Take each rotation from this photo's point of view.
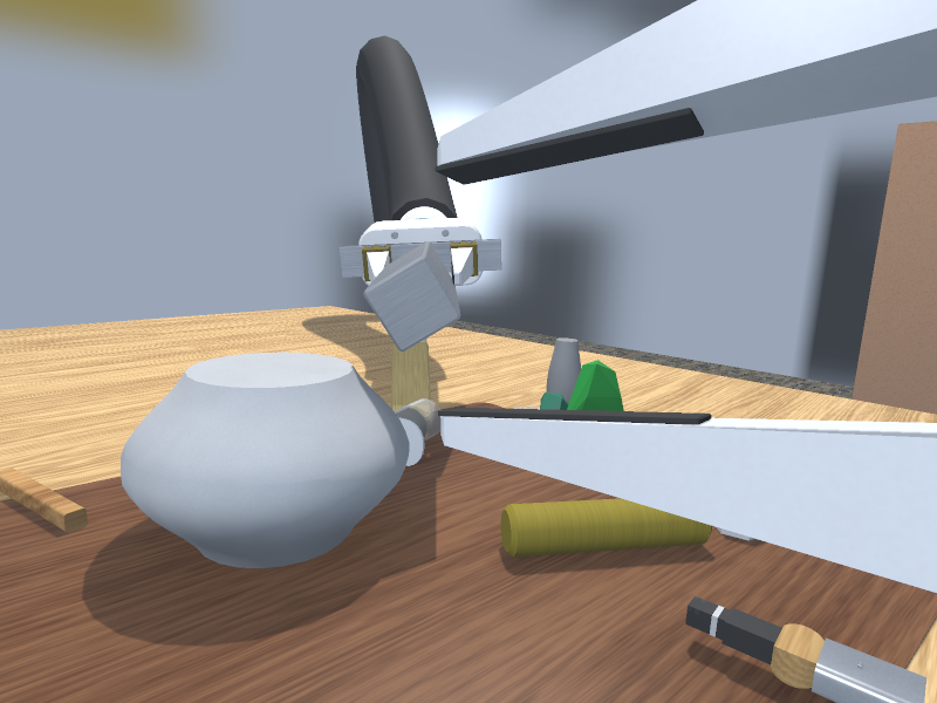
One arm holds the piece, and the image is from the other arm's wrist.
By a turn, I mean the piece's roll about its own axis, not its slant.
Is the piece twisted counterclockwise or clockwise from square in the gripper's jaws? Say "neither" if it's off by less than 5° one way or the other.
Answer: counterclockwise
